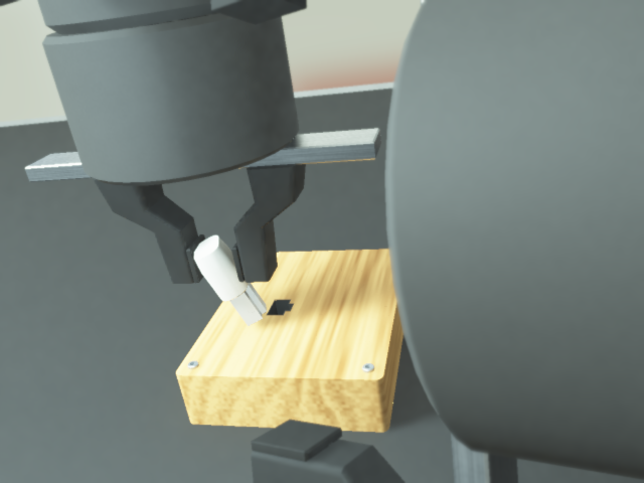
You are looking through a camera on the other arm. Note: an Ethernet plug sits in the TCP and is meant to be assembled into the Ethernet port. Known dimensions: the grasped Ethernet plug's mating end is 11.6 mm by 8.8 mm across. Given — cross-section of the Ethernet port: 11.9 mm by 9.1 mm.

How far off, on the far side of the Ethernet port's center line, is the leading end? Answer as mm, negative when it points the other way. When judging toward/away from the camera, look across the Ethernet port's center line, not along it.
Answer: -8.5
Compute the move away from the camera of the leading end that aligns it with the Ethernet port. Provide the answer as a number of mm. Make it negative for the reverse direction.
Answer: 8.5
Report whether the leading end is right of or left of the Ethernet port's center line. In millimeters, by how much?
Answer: left, 10.1 mm
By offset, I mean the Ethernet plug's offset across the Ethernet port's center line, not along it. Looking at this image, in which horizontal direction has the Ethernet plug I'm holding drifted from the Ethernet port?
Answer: To the left.
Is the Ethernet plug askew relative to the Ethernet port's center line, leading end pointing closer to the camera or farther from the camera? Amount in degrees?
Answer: farther, 1.1 deg
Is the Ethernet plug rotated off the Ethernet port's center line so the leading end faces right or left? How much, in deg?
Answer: right, 20.3 deg
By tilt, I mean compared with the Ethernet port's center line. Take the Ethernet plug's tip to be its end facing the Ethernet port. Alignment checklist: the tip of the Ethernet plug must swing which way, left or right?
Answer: left
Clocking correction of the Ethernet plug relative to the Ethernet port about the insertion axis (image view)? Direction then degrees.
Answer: CW 19.7 deg
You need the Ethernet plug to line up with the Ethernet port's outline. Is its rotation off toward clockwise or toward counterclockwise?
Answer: It's off toward counterclockwise.
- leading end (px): (255, 314)
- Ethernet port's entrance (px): (278, 307)
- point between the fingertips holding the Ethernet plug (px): (225, 274)
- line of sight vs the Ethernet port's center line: 59.8 deg
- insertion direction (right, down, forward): [0.13, 0.90, 0.42]
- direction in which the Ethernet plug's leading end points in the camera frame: [0.46, 0.77, 0.45]
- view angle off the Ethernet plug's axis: 61.1 deg
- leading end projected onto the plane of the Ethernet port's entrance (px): (256, 323)
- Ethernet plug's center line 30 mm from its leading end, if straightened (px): (240, 248)
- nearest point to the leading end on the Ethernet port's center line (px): (277, 299)
